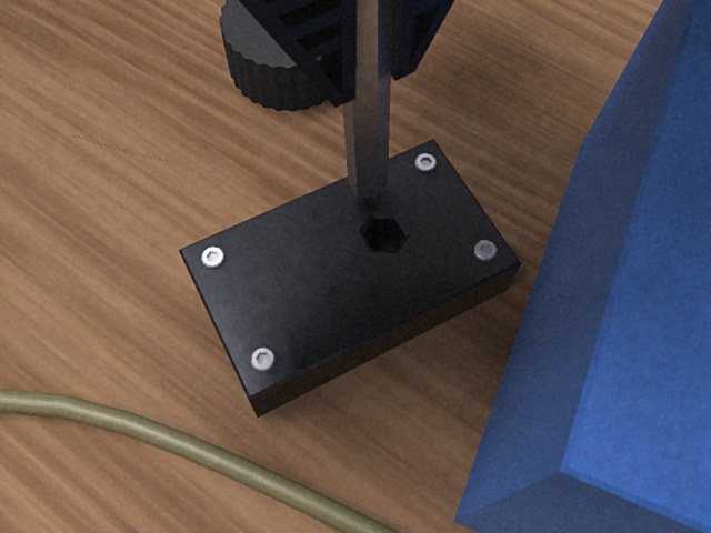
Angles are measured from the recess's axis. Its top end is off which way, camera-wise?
Toward the camera.
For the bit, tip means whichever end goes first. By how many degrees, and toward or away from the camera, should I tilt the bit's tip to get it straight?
1.7 degrees, toward the camera.
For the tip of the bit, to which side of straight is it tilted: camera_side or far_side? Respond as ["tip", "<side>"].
["tip", "far_side"]
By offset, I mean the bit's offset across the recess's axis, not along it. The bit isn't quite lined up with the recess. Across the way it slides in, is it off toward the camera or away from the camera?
away
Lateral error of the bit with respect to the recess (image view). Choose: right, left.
Left
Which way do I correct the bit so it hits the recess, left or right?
right
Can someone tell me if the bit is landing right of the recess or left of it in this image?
It's landing left of it.
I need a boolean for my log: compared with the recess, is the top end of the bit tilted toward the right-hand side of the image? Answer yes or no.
no
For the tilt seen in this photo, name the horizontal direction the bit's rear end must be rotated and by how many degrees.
Right, 2.9°
